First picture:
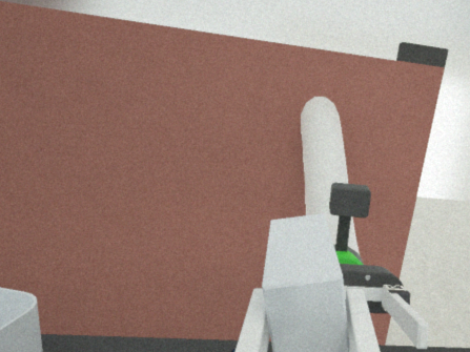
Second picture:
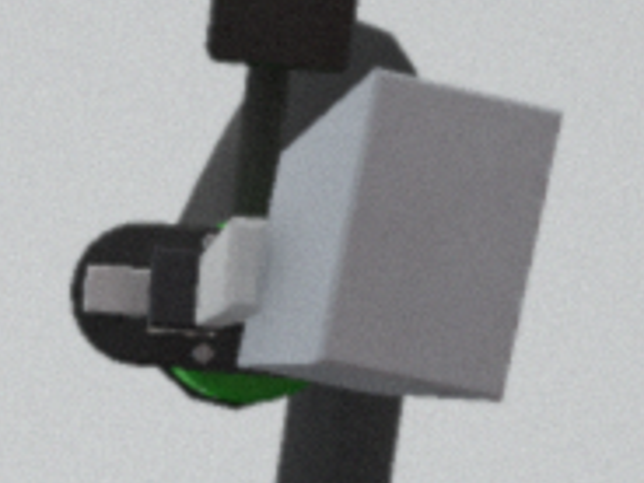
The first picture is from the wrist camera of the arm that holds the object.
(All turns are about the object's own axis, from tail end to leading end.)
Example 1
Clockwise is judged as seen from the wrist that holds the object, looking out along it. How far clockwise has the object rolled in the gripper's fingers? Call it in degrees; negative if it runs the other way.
-7

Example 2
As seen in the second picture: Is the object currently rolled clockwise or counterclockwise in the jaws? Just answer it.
Clockwise

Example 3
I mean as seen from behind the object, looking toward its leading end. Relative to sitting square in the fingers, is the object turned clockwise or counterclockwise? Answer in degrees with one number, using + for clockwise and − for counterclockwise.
-7

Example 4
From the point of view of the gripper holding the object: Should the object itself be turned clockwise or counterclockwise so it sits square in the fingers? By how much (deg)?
Clockwise, 7°
